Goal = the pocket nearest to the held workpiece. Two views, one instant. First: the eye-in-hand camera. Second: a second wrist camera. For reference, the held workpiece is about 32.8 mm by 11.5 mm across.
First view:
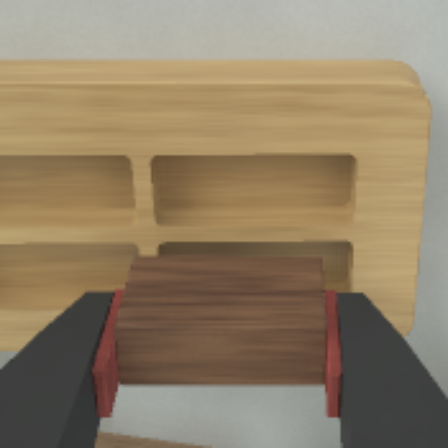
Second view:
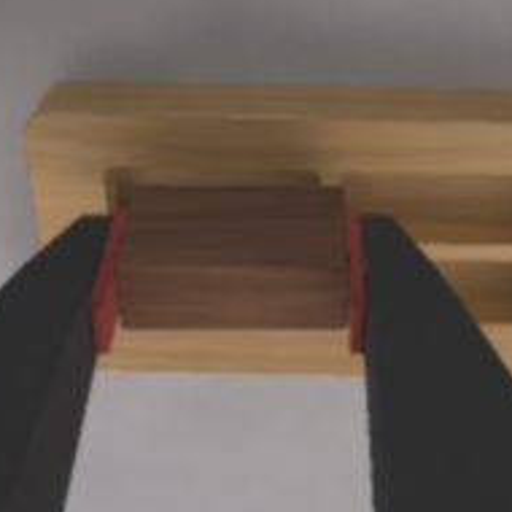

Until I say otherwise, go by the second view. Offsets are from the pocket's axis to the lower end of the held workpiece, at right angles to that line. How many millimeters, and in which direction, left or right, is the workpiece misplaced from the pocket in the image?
4.7 mm, right
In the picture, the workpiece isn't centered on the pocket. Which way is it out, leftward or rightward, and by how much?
Rightward, 4.7 mm
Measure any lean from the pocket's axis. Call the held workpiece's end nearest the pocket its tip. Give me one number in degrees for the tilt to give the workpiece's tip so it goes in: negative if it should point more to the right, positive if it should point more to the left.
-1.7°
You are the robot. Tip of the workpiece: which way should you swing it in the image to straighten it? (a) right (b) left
a
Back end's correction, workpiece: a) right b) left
b
